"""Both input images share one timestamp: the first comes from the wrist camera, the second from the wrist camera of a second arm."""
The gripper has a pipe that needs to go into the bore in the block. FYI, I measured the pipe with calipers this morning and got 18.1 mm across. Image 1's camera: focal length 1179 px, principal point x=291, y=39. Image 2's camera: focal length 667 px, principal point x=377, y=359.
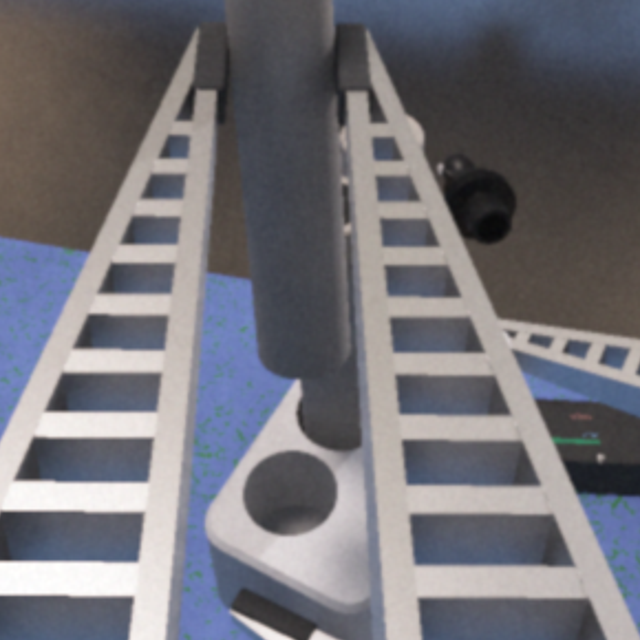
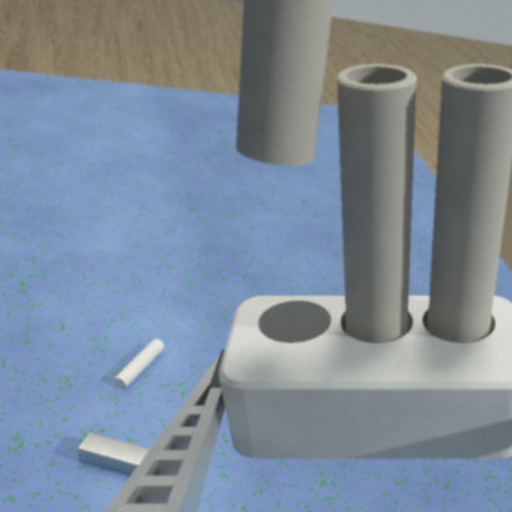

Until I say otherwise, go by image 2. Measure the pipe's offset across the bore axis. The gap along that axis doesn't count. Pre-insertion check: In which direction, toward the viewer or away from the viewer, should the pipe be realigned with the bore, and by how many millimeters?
Away from the viewer, 6.6 mm

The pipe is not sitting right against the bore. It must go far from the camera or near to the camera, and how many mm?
Far from the camera, by 6.6 mm.

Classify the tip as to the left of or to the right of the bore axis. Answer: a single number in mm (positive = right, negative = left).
-0.7

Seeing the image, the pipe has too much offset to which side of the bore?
The left

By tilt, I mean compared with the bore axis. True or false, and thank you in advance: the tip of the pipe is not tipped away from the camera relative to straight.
True

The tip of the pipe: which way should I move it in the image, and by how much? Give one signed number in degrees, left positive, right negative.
-11°
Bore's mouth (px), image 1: x=290, y=491
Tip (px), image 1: x=303, y=348
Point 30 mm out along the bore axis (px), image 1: x=281, y=408
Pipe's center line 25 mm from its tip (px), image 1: x=296, y=240
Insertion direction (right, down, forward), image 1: [0.06, 0.80, 0.59]
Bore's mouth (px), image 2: x=294, y=320
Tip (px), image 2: x=275, y=152
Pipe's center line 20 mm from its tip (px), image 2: x=283, y=60
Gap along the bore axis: 52.8 mm
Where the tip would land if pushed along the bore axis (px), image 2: x=293, y=334
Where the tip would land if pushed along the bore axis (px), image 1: x=317, y=503

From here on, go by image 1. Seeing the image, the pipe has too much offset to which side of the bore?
The right

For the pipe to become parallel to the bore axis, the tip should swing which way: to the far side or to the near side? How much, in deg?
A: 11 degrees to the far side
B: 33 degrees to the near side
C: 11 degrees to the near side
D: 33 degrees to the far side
A

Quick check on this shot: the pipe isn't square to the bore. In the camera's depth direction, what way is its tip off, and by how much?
Toward the camera, 11°
